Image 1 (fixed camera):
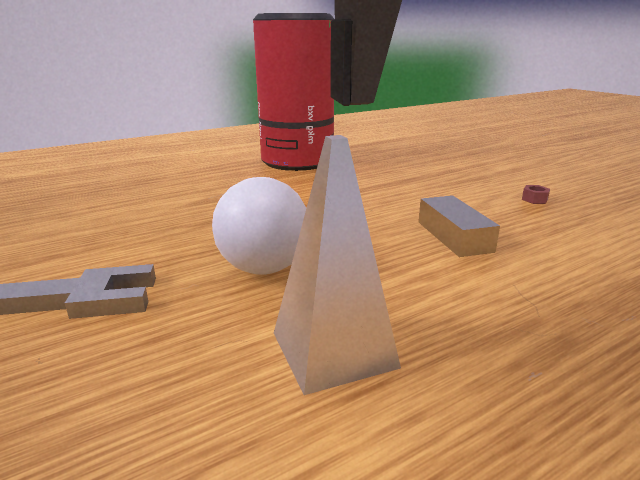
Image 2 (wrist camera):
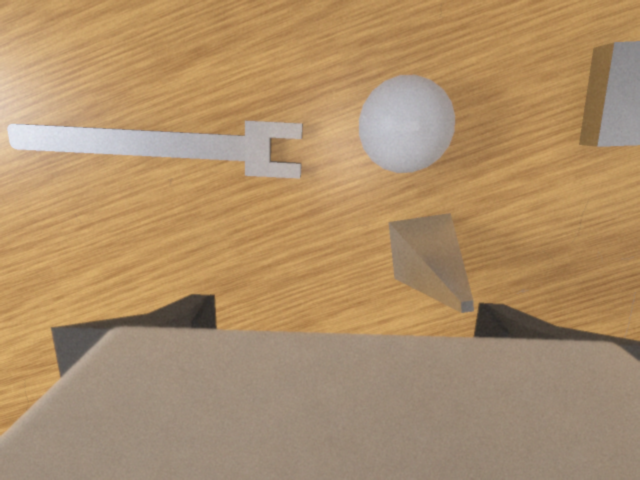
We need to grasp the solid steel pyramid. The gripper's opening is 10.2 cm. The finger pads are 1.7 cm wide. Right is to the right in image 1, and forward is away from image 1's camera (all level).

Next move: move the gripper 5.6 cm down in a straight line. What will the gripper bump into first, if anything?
The solid steel pyramid
